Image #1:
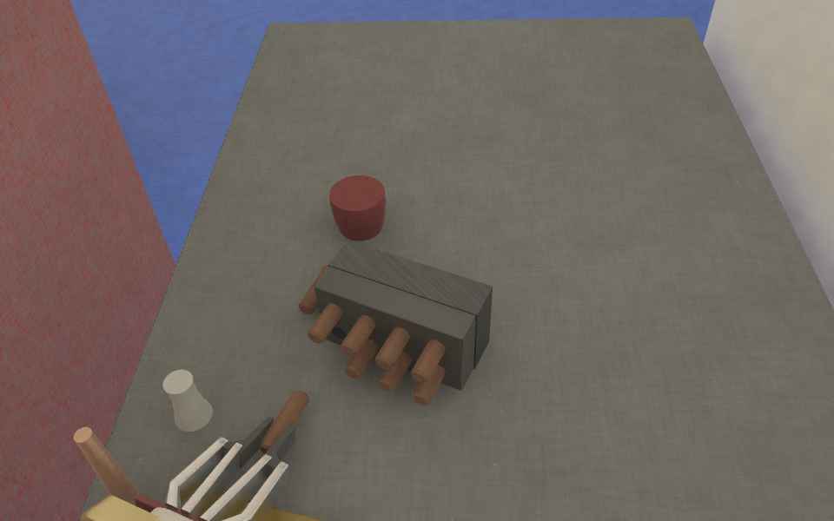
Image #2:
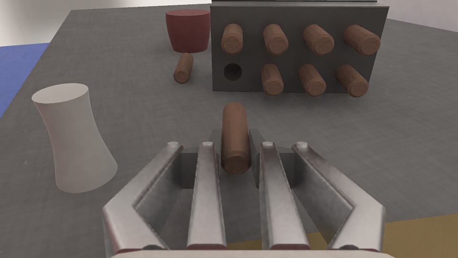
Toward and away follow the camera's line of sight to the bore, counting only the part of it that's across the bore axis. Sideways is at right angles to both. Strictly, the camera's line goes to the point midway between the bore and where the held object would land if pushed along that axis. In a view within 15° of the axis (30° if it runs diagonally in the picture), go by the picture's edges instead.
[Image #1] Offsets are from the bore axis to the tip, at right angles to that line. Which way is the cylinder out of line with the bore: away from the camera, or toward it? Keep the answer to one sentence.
It is out of line away from the camera.
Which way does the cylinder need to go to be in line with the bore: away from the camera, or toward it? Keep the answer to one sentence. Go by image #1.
It needs to go toward the camera.
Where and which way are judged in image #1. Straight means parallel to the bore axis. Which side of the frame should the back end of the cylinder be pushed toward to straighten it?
Left
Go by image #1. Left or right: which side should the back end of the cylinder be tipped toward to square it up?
Left
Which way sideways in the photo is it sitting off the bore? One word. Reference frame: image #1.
right
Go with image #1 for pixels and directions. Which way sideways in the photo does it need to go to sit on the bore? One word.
left
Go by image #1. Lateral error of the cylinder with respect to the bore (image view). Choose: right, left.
Right
